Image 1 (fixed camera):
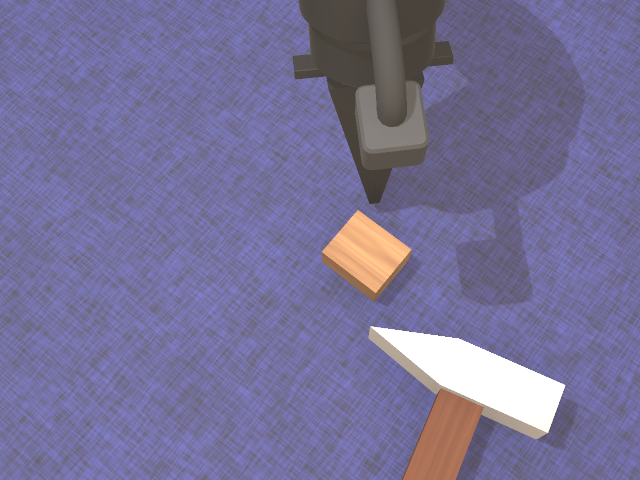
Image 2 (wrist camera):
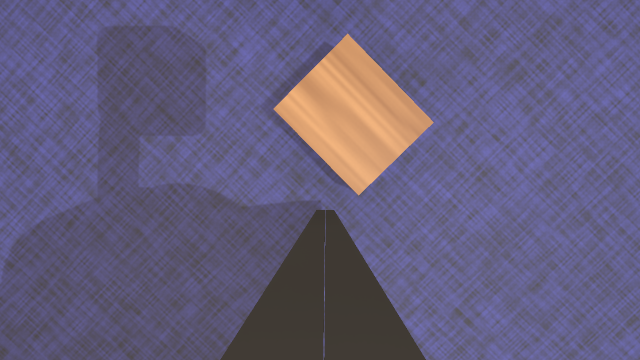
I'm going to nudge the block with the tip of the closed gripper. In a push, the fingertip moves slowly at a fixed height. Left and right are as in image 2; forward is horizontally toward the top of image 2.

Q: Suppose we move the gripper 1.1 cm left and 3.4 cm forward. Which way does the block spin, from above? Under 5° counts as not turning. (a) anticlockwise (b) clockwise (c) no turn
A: b
